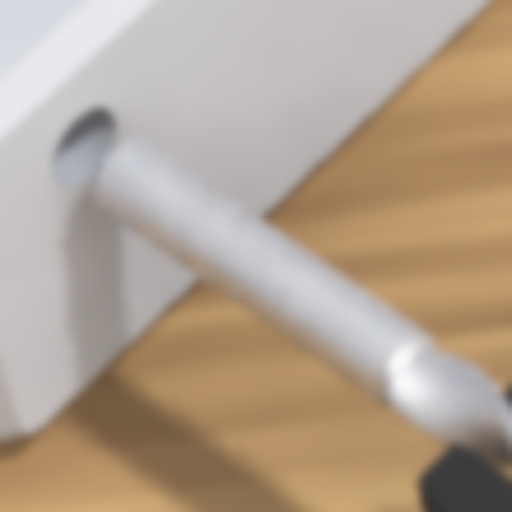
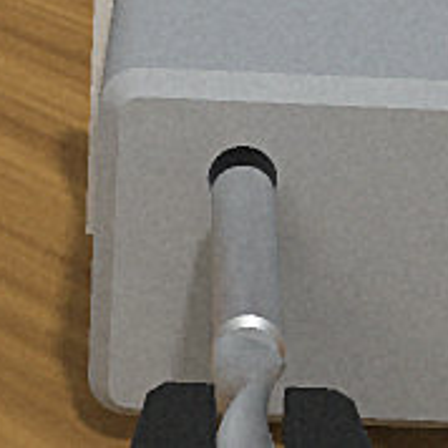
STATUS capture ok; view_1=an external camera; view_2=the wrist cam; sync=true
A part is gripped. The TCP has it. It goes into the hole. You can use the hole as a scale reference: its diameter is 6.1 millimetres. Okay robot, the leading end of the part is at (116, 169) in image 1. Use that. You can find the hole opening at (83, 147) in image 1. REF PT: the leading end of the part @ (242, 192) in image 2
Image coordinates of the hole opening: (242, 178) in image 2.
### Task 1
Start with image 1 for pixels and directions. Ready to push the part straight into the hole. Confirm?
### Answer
Yes. It's lined up and straight, so slide it straight in.
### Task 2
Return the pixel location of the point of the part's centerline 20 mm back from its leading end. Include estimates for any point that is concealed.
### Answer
(343, 326)
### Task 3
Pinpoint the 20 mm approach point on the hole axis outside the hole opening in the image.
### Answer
(308, 302)
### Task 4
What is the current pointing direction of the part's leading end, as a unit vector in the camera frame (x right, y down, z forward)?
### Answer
[-0.77, -0.55, 0.33]
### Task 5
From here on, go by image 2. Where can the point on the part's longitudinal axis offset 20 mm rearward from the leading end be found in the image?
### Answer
(246, 311)
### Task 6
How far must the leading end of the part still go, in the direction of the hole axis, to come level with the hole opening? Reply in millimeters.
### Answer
3.1 mm
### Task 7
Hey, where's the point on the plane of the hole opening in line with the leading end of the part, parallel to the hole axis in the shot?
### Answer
(242, 176)
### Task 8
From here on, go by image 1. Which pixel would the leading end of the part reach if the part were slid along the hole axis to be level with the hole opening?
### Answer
(82, 146)
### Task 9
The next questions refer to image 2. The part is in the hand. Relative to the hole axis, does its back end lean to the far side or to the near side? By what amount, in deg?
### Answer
0 degrees
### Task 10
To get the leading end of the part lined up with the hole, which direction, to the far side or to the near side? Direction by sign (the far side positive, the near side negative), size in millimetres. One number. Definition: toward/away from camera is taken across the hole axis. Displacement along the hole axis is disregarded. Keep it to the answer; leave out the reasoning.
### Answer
0.2
